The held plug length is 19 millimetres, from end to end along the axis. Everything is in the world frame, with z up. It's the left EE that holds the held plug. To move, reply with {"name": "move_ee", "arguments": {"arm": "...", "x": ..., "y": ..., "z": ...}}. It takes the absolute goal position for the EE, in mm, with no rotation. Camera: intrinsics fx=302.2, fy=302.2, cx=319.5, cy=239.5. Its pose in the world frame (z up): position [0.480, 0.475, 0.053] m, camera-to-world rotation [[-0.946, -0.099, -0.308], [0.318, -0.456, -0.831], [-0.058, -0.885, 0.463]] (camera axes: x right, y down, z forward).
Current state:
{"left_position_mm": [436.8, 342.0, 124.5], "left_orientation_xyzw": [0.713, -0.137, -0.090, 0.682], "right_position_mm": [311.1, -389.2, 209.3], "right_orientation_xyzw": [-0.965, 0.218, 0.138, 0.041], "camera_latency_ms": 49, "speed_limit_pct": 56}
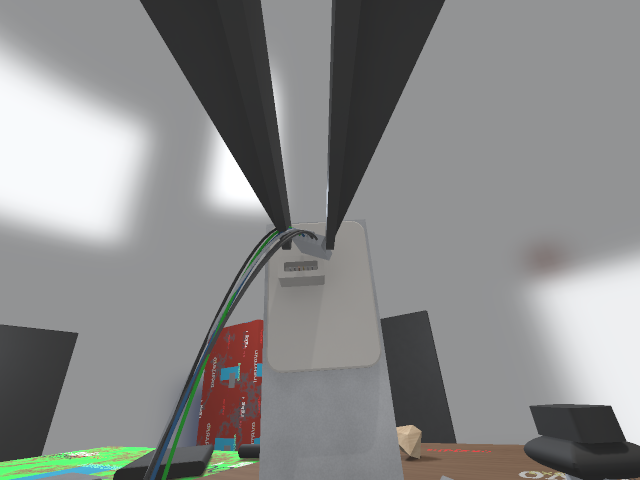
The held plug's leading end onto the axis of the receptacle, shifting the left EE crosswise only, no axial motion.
{"name": "move_ee", "arguments": {"arm": "left", "x": 445.5, "y": 339.0, "z": 118.2}}
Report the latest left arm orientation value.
[0.713, -0.137, -0.090, 0.682]
